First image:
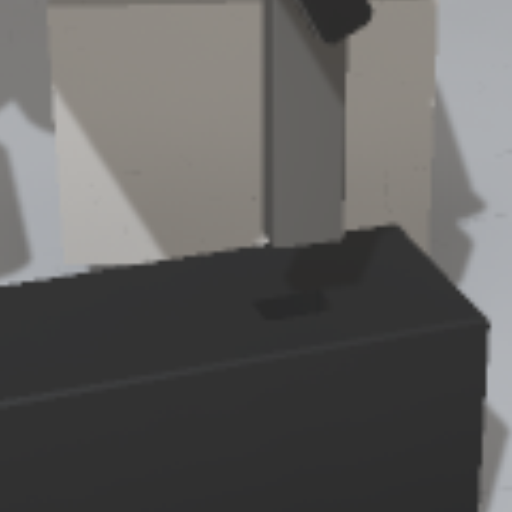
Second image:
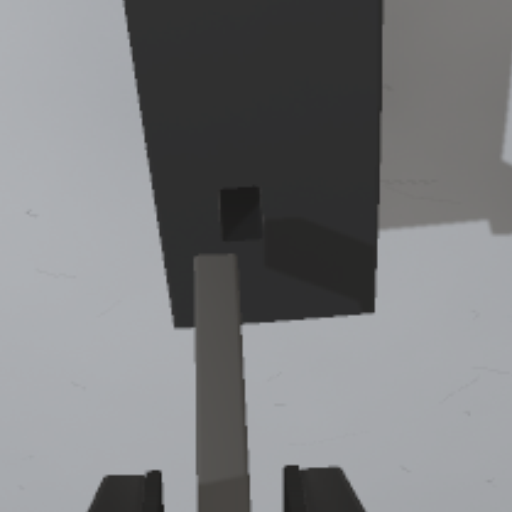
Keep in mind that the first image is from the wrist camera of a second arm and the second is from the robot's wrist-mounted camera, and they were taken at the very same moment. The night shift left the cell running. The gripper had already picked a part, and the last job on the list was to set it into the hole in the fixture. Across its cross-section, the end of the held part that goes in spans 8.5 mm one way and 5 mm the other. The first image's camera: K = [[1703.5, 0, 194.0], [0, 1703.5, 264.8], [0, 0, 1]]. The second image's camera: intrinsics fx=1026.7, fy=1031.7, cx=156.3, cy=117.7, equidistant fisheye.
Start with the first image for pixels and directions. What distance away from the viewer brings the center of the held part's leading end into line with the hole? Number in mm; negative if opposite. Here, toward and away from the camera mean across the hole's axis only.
3.1
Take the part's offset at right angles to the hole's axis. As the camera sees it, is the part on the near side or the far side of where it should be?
the near side
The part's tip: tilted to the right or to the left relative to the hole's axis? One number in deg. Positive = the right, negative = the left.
0.0
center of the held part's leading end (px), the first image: (303, 235)
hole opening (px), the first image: (293, 305)
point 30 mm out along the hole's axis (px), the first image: (294, 71)
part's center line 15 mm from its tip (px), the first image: (304, 114)
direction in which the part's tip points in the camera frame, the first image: [0.03, 0.89, 0.46]
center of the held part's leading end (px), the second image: (216, 280)
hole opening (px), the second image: (240, 214)
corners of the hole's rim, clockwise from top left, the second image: (216, 189), (260, 185), (264, 239), (221, 242)
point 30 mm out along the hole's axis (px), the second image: (253, 409)
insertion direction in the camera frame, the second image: [0.02, -0.60, 0.80]
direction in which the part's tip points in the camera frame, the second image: [0.02, -0.60, 0.80]
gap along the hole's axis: 11.0 mm
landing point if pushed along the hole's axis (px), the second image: (214, 216)
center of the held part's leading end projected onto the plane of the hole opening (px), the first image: (303, 318)
